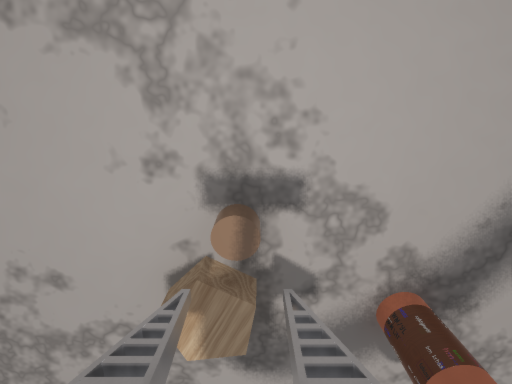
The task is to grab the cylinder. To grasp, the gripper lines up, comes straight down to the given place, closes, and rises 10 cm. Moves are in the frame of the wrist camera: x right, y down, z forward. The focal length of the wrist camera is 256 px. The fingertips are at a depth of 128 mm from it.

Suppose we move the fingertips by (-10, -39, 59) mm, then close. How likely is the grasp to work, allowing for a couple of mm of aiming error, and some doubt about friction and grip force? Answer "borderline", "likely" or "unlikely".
unlikely

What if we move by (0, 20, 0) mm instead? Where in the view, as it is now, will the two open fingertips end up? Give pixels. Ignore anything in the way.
(190, 334) and (283, 334)
